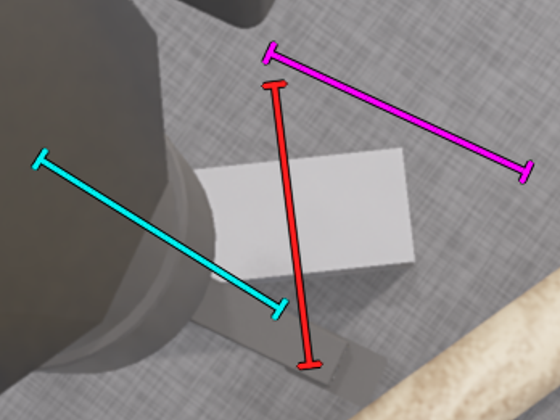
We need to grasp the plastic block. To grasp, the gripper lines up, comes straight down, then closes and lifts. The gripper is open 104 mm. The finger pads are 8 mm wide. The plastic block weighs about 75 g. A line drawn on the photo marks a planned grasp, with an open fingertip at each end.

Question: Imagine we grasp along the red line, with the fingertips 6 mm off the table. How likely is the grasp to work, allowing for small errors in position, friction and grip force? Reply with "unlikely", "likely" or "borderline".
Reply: likely
